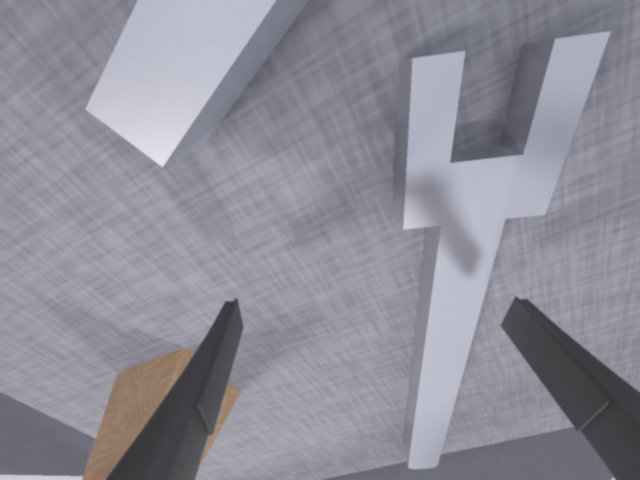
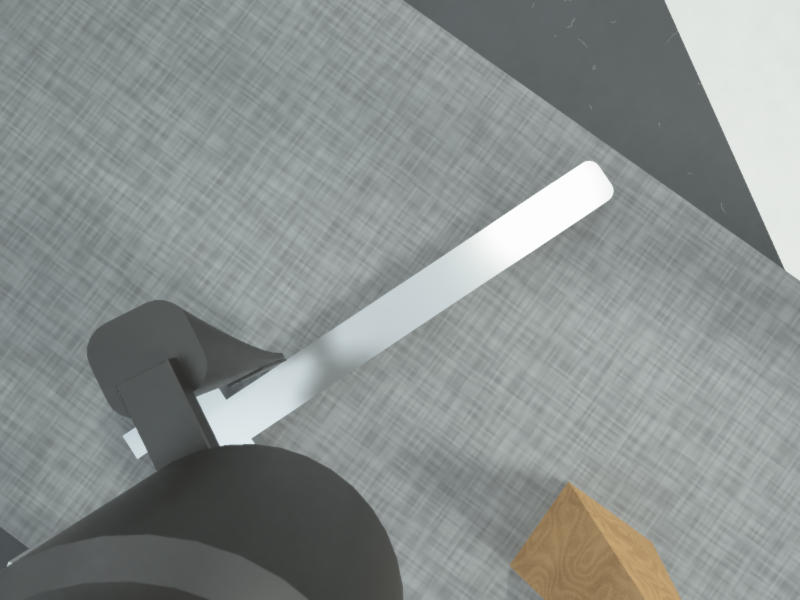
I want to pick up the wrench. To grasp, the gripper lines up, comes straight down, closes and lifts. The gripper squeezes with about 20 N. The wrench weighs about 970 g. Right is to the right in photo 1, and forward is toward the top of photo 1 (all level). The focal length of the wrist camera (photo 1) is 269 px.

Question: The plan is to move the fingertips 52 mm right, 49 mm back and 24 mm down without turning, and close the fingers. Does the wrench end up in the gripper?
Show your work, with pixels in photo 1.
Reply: Open fingertips: (353, 341) and (540, 339)
Their height above the table: 6 mm
Way in: clear.
The fingers overlap it by 9 mm from their tips.
Width at the pads: 26 mm
Once gripped, the pads press on it about 5° from head-on.
Weight: about 970 g
Center of mass: (441, 336), 5 mm horizontally from the middle of where it's gripped
The pads can hold that.
Answer: Yes
